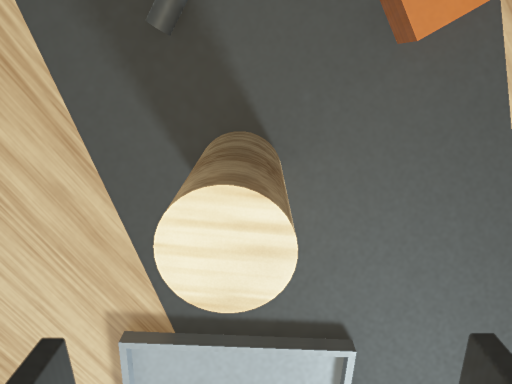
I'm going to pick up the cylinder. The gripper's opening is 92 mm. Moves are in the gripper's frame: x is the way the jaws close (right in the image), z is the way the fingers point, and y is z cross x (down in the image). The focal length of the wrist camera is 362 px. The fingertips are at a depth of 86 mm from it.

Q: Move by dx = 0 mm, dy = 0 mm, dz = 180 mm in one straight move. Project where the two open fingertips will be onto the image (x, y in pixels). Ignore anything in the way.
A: (196, 164) and (327, 162)

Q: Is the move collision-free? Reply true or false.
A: false
